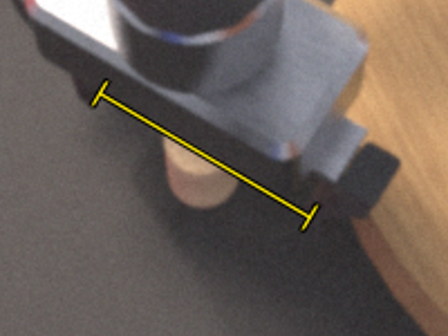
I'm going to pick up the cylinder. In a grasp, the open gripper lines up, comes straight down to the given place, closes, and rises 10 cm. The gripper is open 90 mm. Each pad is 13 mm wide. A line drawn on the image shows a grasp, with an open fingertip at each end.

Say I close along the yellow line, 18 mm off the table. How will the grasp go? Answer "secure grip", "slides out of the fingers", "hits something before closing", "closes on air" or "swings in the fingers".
secure grip
